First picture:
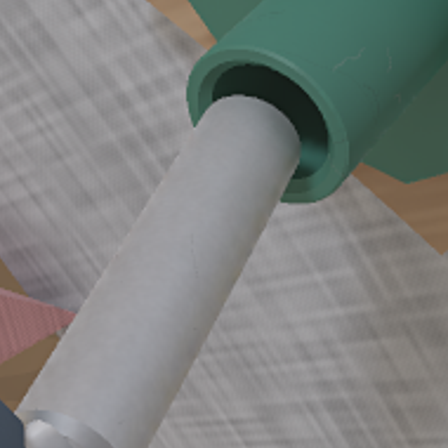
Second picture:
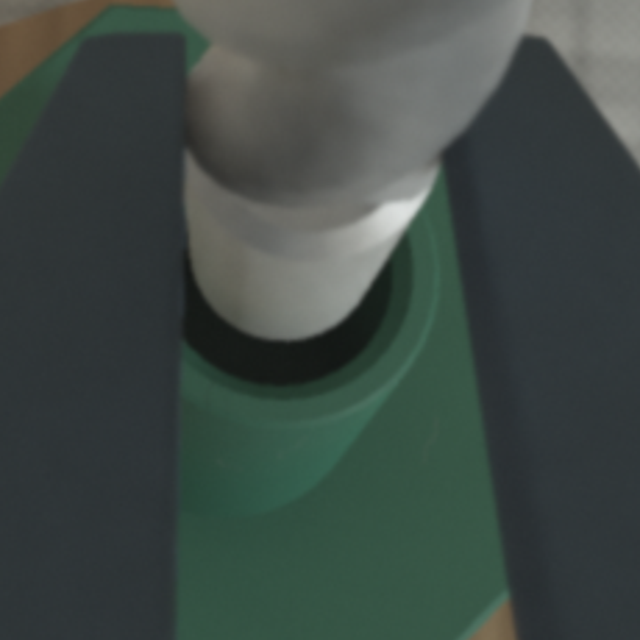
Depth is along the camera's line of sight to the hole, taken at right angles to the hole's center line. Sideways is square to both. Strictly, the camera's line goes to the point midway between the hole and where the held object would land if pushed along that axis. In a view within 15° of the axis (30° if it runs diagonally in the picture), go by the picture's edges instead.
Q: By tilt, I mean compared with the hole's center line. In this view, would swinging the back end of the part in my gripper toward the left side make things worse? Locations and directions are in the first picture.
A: No
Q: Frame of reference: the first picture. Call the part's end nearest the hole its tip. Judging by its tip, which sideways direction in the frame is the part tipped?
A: Left
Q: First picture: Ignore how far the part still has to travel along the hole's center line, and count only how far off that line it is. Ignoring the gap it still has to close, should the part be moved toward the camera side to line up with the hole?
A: Yes
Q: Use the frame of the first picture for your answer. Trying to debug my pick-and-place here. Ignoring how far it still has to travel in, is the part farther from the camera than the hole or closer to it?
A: Farther
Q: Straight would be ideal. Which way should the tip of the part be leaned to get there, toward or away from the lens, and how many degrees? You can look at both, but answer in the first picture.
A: Toward the lens, 8°
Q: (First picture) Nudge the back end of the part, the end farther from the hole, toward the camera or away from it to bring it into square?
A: Away from it
